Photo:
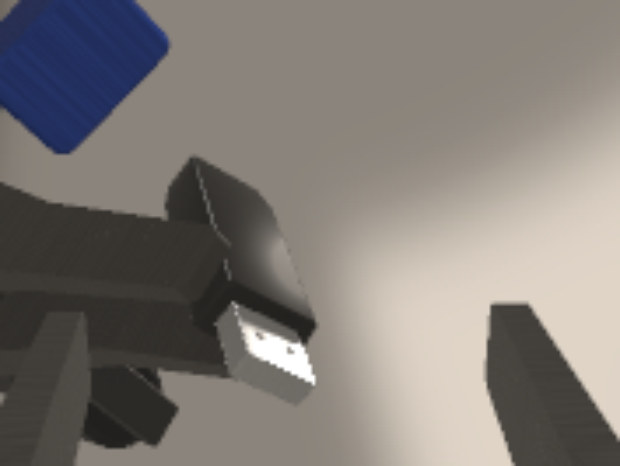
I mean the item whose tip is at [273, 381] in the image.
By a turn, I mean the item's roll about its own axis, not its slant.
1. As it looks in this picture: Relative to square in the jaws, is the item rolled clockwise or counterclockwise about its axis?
counterclockwise
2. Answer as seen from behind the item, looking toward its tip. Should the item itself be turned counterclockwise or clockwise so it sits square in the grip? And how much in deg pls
counterclockwise, 16 degrees
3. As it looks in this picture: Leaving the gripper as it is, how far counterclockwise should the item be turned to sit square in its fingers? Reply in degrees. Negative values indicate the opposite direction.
-16
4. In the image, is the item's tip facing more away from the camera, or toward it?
toward
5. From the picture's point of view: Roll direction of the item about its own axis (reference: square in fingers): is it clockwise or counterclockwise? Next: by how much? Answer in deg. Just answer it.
counterclockwise, 16 degrees
